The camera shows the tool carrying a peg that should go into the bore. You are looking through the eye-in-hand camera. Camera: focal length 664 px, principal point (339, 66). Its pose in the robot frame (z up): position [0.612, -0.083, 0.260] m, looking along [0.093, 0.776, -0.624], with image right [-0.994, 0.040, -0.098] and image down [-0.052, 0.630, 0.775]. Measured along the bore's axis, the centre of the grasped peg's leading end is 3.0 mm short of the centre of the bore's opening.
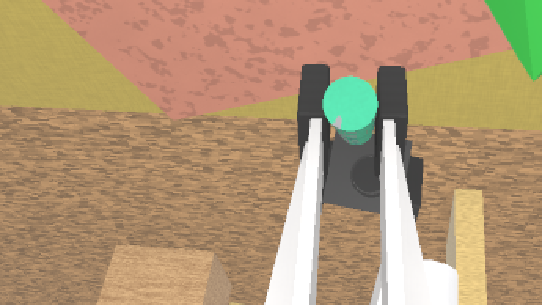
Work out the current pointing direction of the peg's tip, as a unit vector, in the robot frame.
[0.04, 0.86, -0.50]
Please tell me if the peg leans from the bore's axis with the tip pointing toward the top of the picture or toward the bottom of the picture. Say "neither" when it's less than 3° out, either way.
neither
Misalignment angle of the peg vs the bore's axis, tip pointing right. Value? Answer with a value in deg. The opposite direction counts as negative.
1
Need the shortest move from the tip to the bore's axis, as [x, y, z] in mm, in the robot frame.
[-5.5, 7.6, 12.0]
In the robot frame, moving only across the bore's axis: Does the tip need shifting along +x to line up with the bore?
no
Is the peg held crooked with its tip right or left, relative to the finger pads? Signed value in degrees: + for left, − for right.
-1
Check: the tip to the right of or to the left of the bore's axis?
left
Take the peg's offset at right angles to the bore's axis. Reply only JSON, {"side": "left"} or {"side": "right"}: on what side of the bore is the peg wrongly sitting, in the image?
{"side": "left"}
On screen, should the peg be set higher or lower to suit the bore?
lower
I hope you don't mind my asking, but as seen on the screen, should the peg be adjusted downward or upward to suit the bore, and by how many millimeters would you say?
Downward, 14.5 mm
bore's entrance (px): (371, 175)
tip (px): (356, 127)
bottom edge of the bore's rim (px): (371, 194)
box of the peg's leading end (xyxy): [338, 110, 373, 144]
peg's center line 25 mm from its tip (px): (354, 121)
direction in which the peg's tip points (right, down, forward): [0.04, 0.15, 0.99]
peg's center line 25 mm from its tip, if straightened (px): (357, 122)
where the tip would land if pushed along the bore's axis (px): (356, 127)
